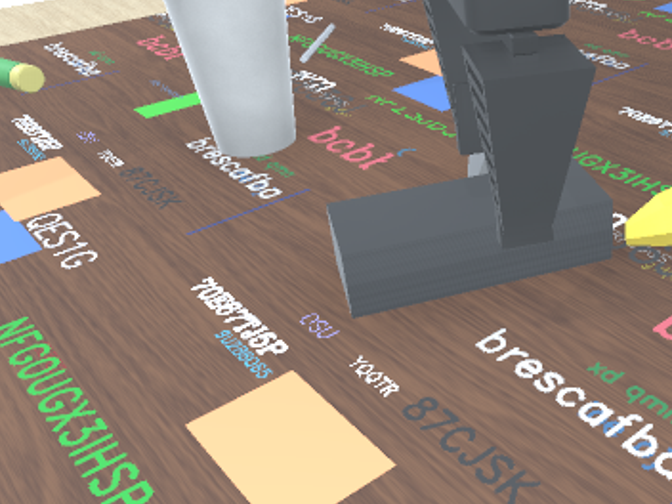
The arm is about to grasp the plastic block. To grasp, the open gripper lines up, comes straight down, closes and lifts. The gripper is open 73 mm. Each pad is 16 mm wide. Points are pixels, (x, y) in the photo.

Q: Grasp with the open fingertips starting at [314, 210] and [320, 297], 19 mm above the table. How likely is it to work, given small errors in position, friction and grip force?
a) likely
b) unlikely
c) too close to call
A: c
